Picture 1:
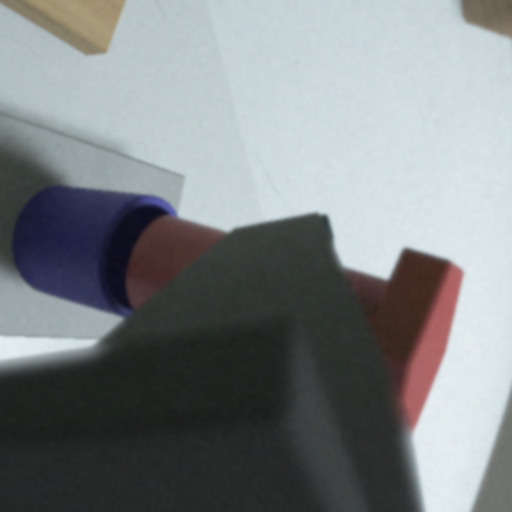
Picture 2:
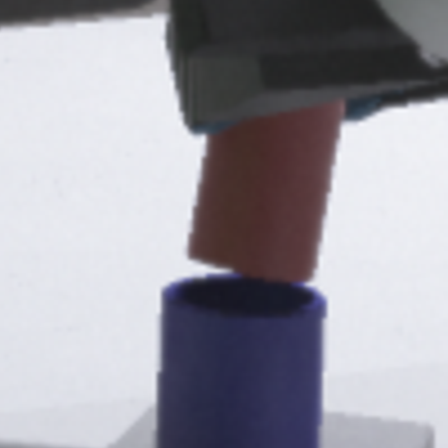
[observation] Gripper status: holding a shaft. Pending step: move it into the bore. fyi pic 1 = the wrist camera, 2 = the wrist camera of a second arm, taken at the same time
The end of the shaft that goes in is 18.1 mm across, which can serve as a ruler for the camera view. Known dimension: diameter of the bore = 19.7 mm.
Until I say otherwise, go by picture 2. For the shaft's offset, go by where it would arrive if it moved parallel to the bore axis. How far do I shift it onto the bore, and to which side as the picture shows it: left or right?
0.7 mm to the left
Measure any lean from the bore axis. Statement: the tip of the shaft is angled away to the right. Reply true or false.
false
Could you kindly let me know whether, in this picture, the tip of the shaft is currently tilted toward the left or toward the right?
The tip is tilted toward the left.
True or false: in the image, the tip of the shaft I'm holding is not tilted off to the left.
False
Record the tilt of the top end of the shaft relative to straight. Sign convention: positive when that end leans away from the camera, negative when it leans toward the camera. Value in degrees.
6°
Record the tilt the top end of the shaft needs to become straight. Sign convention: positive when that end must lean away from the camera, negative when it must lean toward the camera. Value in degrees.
-6°
